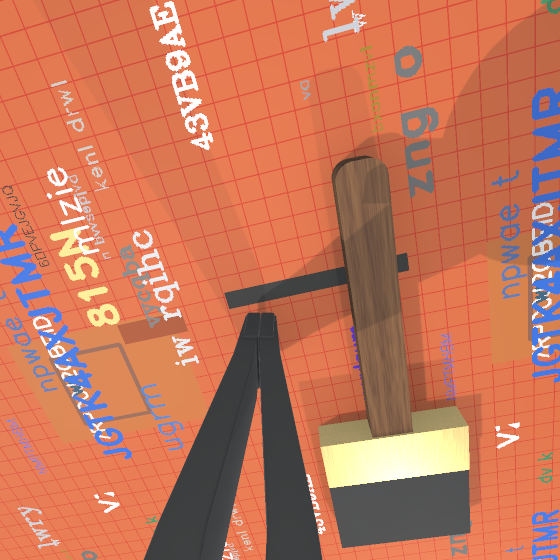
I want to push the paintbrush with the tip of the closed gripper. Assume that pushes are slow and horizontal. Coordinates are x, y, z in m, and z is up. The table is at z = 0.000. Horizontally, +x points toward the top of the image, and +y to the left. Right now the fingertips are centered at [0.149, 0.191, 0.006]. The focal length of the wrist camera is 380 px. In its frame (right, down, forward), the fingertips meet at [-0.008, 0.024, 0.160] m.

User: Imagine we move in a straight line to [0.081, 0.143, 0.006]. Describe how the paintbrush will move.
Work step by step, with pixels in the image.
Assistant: The push goes from [261, 338] to [362, 460].
In the image, it goes mostly down.
The center of mass is at [389, 429].
The push's line passes left of the center of mass.
Pushing down, left of the center of mass, turns it counterclockwise.
Answer: It slides, and turns counterclockwise by about 15° (seen from above).

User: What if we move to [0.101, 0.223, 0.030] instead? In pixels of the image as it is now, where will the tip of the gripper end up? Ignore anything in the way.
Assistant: [179, 470]
